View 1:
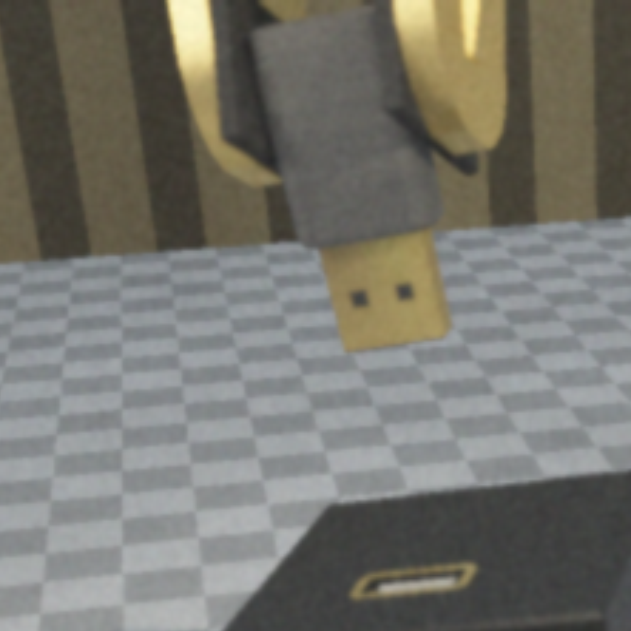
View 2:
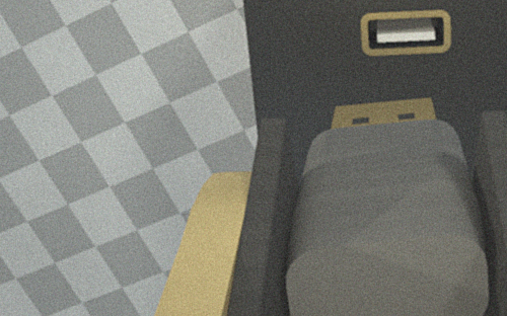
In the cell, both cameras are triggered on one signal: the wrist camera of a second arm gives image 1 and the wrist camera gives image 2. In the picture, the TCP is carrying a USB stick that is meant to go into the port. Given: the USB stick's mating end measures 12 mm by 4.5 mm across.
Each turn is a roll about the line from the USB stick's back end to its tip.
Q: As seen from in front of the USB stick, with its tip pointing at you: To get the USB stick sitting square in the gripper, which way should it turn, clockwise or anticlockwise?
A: anticlockwise

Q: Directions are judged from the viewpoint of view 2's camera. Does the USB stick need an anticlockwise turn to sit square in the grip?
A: no

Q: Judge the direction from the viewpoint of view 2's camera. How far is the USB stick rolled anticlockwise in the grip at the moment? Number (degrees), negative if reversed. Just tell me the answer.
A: 4
